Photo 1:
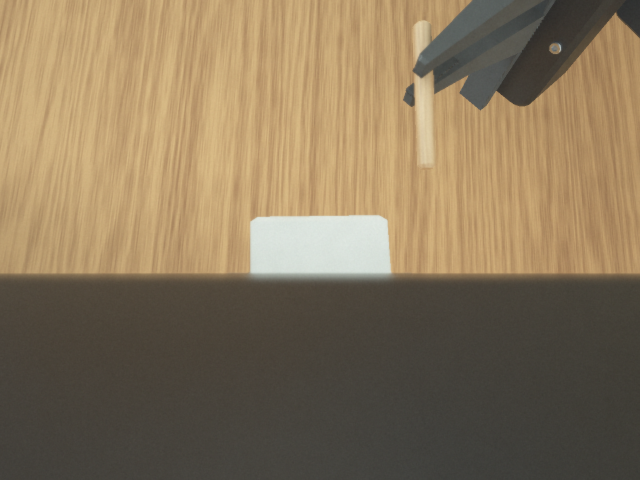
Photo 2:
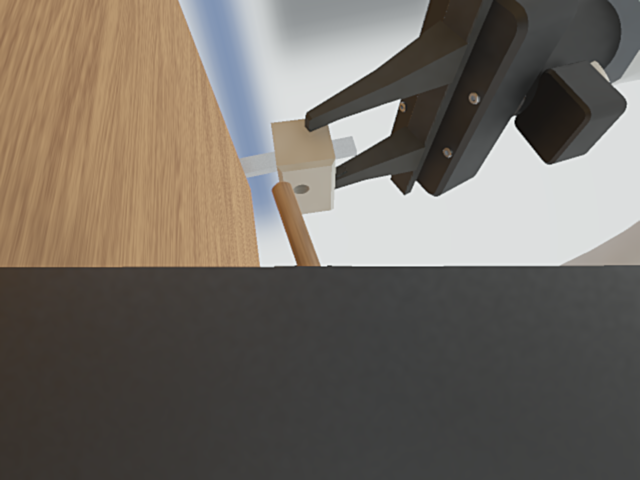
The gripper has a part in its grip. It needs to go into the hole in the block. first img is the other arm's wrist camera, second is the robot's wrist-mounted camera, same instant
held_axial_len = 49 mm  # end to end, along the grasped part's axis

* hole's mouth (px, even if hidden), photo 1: (327, 226)
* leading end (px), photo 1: (427, 168)
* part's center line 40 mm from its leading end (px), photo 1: (422, 49)
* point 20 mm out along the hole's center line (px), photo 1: (324, 163)
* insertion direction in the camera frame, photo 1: [0.03, 0.98, -0.20]
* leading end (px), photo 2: (280, 185)
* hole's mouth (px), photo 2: (301, 189)
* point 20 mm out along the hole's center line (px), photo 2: (308, 233)
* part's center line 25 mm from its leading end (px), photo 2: (306, 257)
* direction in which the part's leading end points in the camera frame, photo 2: [-0.32, -0.85, 0.43]
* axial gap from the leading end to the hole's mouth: 21.1 mm
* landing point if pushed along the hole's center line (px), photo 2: (273, 131)
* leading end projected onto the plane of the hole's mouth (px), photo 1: (432, 230)

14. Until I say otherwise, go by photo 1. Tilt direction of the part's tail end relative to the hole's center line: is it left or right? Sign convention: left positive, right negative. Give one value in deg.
-2

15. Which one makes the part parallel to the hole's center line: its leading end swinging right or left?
right

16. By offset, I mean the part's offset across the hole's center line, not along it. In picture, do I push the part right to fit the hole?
No

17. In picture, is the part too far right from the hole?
Yes

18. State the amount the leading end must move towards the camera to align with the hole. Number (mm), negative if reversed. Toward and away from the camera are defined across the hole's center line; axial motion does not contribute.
15.5

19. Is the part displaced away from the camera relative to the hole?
Yes

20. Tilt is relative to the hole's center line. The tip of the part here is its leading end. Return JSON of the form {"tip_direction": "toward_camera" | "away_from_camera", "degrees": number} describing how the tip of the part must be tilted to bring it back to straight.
{"tip_direction": "toward_camera", "degrees": 10}

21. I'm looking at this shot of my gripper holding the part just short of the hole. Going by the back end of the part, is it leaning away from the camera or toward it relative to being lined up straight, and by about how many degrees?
Toward the camera, 10°

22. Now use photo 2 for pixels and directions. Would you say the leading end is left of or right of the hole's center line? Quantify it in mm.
left, 6.9 mm

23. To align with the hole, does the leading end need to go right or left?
right
